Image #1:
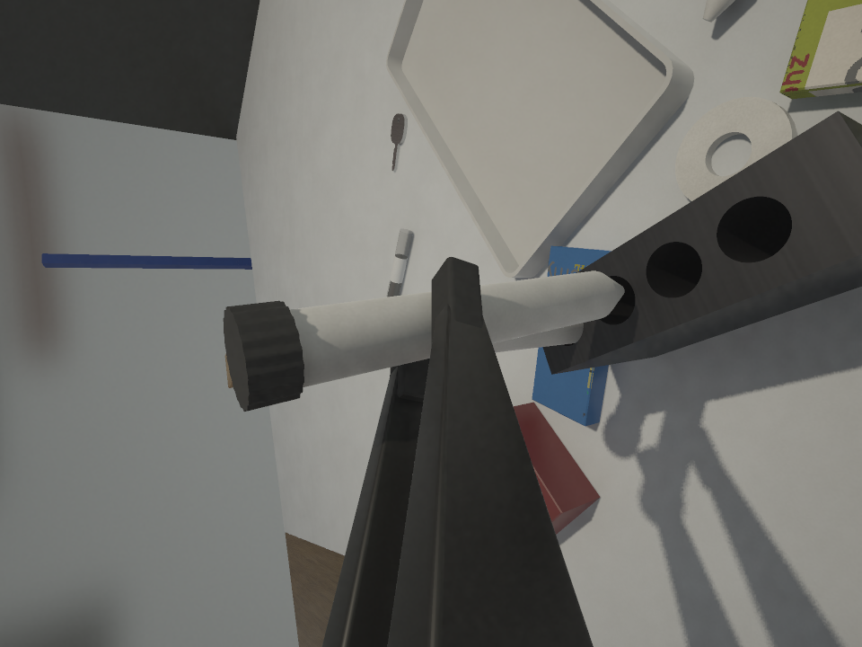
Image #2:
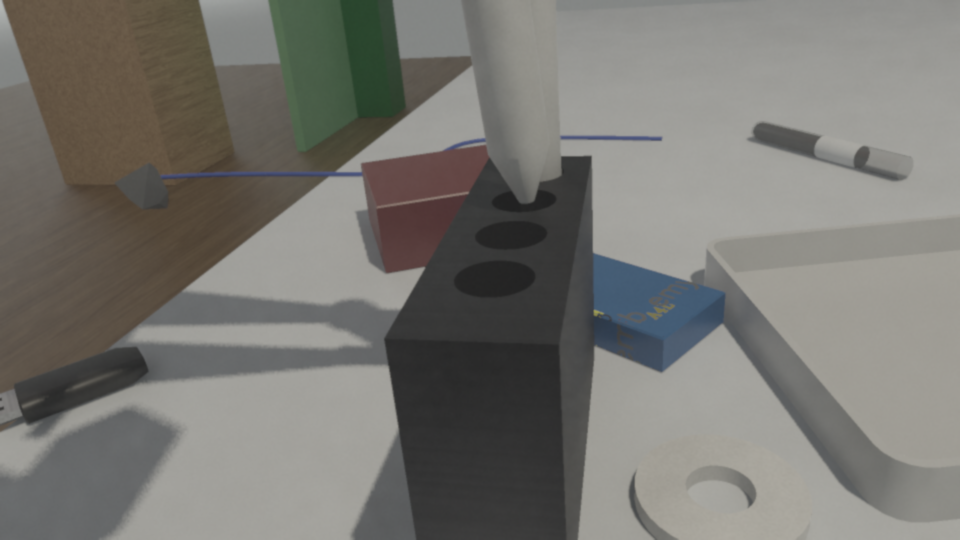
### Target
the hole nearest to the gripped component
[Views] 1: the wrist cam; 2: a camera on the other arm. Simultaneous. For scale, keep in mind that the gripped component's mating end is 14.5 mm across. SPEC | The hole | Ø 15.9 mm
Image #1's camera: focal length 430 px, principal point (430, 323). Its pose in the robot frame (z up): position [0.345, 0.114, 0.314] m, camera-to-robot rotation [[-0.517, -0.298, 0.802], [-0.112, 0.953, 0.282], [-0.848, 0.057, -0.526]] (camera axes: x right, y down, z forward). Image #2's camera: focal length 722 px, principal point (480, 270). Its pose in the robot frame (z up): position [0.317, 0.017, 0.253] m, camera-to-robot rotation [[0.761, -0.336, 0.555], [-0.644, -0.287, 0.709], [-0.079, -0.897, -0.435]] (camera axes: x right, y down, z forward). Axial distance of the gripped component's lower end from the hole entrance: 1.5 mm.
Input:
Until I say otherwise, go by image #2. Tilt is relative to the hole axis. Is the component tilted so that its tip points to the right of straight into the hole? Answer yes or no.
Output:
yes

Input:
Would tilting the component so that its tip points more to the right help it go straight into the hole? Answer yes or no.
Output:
no

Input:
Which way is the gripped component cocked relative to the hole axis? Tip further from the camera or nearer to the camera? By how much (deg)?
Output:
Nearer, 1°

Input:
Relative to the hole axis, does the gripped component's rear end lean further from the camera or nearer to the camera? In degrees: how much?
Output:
Further, 1°

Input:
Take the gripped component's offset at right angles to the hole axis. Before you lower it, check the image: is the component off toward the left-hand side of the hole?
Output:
No

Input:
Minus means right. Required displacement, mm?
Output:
1 mm

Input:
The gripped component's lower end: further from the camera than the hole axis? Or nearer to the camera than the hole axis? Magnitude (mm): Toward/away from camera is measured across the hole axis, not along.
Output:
Nearer, 5 mm

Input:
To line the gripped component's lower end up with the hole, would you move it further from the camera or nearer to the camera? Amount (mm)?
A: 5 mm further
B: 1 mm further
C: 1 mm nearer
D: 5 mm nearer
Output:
A
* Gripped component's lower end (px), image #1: (619, 290)
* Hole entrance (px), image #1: (612, 300)
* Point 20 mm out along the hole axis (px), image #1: (570, 302)
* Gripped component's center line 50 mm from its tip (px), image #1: (503, 311)
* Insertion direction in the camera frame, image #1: [0.85, -0.06, 0.53]
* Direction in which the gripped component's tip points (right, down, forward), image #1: [0.82, -0.15, 0.55]
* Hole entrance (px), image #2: (524, 200)
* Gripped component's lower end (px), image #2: (526, 200)
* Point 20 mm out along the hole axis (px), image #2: (519, 119)
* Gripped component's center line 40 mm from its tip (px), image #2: (499, 27)
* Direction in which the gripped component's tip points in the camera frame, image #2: [0.17, 0.89, 0.42]
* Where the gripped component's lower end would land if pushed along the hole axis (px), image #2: (527, 206)
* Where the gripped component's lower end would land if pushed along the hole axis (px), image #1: (622, 290)
